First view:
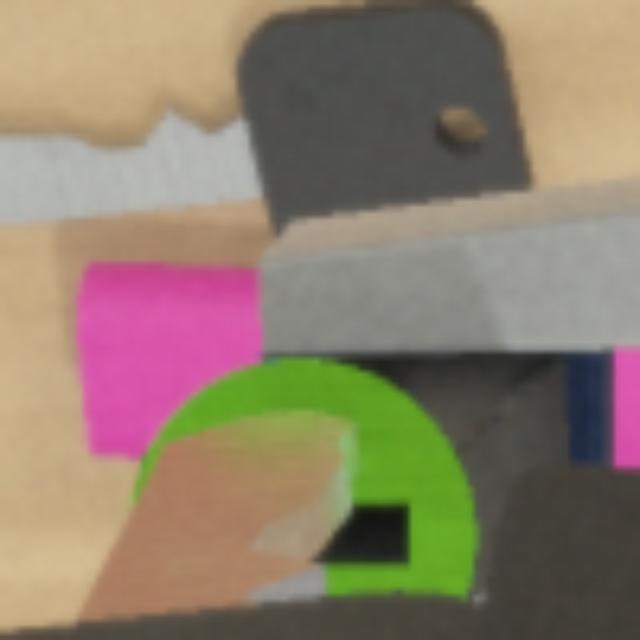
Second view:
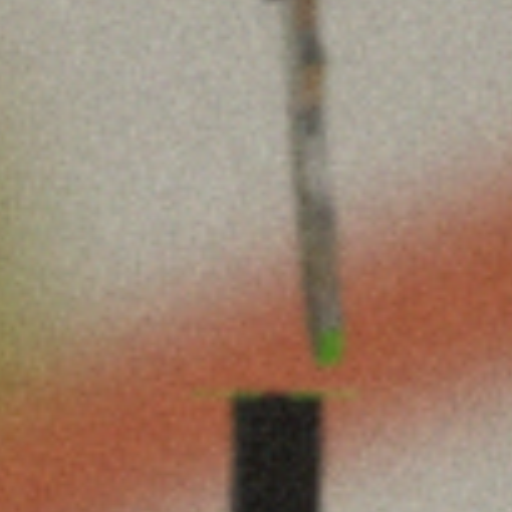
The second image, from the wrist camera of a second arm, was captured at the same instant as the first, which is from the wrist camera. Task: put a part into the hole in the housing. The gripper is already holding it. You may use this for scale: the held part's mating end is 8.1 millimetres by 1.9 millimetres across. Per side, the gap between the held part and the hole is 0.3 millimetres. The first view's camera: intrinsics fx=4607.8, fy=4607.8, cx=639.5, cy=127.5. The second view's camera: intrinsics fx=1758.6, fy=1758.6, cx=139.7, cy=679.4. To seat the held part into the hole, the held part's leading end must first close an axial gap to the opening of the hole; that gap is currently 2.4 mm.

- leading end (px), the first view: (281,435)
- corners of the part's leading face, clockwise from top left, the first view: (247,416), (308,409), (314,455), (253,462)
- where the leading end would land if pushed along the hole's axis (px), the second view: (327,393)
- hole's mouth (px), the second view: (275,393)
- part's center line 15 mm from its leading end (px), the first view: (237,539)

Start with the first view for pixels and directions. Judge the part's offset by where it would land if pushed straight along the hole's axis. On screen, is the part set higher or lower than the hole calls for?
higher

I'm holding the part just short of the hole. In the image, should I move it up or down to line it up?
down

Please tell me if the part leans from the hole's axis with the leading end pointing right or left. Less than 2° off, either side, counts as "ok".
left

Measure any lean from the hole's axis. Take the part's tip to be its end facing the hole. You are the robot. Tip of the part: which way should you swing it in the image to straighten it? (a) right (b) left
a

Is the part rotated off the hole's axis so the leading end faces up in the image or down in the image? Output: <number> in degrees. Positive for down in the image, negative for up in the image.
-6
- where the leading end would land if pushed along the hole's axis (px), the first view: (293,427)
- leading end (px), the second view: (327,363)
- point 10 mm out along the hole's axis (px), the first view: (249,577)
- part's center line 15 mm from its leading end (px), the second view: (313,174)

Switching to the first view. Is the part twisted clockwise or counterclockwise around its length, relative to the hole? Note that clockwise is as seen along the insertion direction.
counterclockwise
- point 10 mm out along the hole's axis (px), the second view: (277,268)
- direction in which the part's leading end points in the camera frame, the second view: [0.11, 0.96, 0.27]
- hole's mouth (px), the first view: (301,533)
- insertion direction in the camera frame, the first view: [0.12, -0.08, 0.99]

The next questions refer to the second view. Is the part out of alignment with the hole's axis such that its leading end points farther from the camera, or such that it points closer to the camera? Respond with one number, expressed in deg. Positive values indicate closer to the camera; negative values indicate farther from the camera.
-6
